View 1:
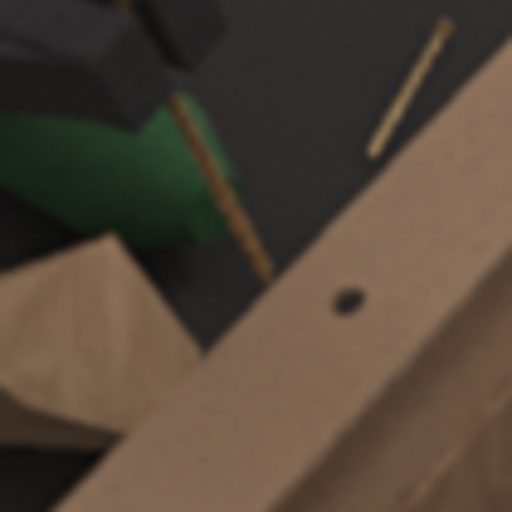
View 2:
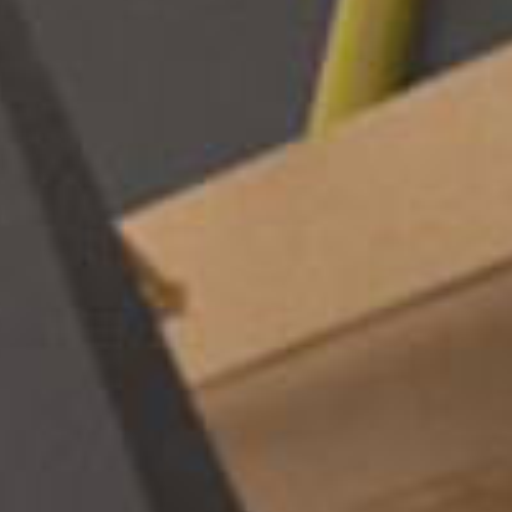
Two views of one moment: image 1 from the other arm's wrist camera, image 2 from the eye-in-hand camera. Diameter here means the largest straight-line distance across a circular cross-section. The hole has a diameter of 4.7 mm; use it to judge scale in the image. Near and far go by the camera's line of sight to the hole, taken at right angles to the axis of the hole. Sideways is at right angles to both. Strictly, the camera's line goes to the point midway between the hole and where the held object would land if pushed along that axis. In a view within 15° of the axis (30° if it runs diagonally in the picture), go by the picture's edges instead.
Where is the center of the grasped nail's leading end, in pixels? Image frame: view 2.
x=187, y=317

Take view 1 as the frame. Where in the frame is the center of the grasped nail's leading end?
x=270, y=283

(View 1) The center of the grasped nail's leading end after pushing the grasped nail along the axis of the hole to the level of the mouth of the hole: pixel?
x=281, y=303

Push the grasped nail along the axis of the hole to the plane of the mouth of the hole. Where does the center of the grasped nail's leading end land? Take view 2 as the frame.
x=215, y=347

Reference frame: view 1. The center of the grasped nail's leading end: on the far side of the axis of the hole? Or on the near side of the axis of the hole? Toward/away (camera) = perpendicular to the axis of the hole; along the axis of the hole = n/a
far side

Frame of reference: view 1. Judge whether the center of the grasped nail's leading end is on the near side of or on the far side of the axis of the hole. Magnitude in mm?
far side, 4.8 mm

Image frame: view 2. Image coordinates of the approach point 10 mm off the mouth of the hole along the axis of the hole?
x=102, y=233

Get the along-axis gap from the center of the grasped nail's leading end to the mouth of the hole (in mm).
4.3 mm

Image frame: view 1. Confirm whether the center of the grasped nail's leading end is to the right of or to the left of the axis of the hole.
left

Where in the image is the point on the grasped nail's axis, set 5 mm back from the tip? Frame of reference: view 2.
x=155, y=282

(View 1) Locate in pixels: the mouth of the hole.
x=347, y=301

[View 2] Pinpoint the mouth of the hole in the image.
x=165, y=301

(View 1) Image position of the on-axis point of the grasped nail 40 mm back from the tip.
x=156, y=69
